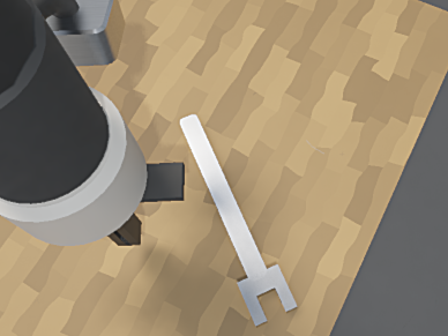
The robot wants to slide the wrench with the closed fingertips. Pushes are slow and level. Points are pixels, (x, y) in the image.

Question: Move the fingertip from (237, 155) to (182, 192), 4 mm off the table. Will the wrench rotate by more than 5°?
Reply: Yes

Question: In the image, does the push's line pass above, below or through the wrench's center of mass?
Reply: Above it

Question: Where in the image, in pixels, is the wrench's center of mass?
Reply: (233, 220)

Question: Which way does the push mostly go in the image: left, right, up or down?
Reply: left
